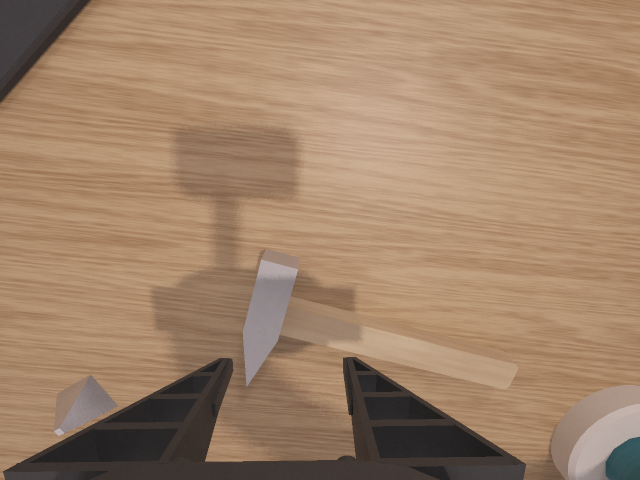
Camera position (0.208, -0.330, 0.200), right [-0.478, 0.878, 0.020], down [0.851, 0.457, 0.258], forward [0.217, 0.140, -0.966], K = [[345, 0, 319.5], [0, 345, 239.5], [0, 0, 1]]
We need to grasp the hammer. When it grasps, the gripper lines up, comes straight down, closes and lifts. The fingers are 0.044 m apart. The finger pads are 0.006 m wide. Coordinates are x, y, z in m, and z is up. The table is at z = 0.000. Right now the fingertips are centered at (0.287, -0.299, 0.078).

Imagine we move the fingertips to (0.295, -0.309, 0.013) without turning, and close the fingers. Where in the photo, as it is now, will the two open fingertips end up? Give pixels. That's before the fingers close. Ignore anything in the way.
(236, 301) and (311, 300)

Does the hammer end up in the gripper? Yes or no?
Yes
